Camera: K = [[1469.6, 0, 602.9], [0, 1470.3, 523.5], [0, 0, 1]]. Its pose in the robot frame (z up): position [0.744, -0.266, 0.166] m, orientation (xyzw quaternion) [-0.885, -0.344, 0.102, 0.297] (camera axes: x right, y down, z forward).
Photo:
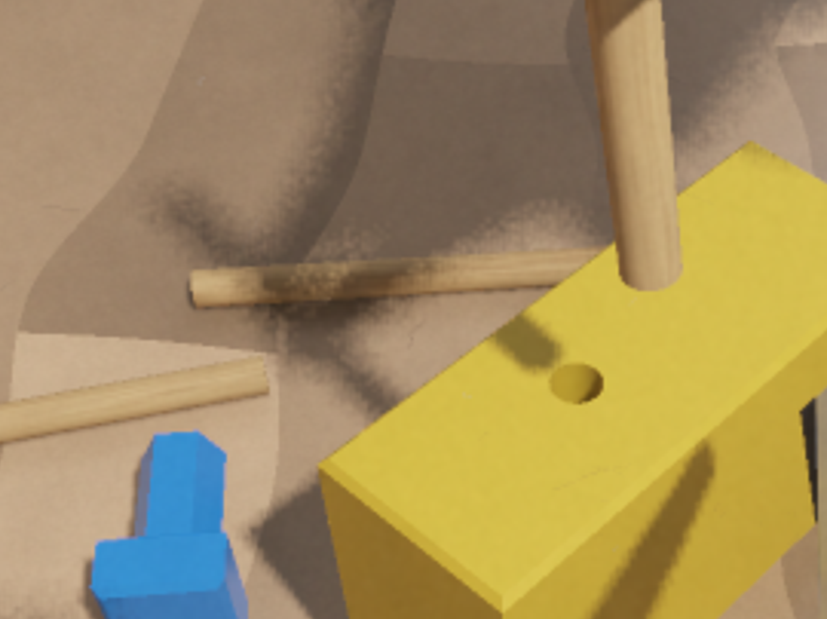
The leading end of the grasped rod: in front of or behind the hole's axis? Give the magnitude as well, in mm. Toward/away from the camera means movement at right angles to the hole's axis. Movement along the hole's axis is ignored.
In front, 11 mm
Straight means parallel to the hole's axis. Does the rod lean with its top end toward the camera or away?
away
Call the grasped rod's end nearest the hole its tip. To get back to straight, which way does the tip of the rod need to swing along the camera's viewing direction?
Away from the camera
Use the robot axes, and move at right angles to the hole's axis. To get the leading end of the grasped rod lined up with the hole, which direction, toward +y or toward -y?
+y
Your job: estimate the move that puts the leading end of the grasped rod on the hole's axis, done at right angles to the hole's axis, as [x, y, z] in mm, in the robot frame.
[-12.1, 3.6, 0.0]
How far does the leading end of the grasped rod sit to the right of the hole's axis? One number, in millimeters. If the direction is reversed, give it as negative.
7
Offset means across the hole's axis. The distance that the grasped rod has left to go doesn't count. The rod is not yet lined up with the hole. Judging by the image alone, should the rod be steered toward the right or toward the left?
Toward the left
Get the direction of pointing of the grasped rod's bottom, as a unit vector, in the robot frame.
[0.12, 0.05, -0.99]
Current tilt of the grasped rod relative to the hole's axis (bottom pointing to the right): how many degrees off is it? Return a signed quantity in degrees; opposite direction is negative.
7
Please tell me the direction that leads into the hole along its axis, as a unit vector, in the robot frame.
[0.00, 0.00, -1.00]
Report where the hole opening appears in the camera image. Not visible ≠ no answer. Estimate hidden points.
(576, 383)
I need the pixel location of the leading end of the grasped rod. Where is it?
(650, 270)
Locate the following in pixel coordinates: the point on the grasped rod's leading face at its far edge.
(651, 249)
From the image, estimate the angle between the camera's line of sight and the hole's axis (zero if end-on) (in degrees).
42°
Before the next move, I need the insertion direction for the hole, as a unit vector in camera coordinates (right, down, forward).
[-0.02, 0.60, 0.80]
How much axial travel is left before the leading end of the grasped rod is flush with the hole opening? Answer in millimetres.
27 mm
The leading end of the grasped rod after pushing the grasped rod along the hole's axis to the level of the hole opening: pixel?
(637, 461)
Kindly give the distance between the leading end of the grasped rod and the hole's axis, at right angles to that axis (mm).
13 mm
